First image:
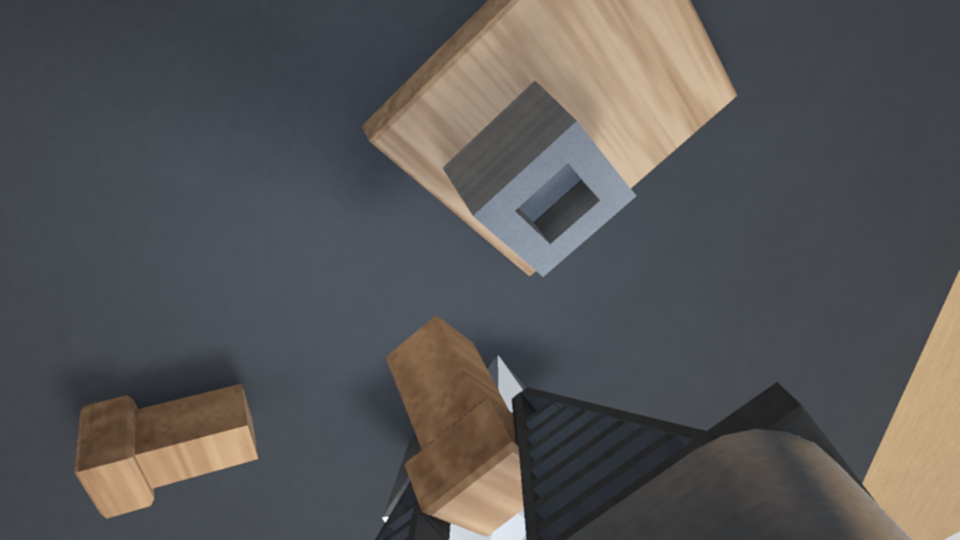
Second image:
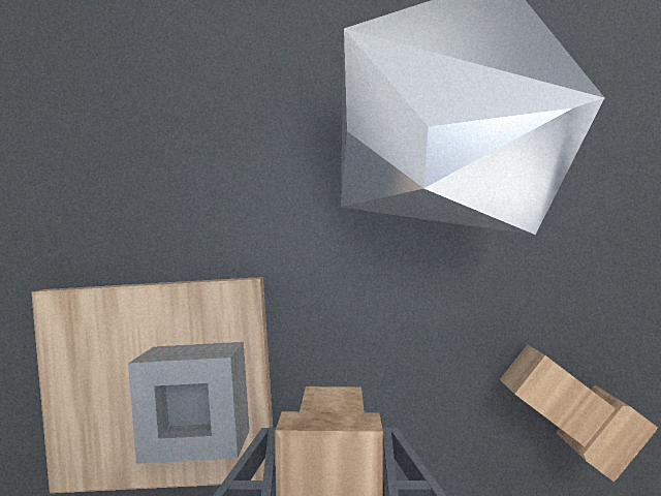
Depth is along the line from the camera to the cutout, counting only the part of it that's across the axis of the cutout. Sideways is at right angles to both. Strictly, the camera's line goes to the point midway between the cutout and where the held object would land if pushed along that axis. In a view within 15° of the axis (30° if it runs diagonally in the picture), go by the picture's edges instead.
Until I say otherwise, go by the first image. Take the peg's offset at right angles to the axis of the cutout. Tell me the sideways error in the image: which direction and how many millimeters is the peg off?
Left, 37.9 mm
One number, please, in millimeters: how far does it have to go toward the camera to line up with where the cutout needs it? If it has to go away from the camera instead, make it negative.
+9.6 mm
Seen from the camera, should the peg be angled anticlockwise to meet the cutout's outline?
Yes
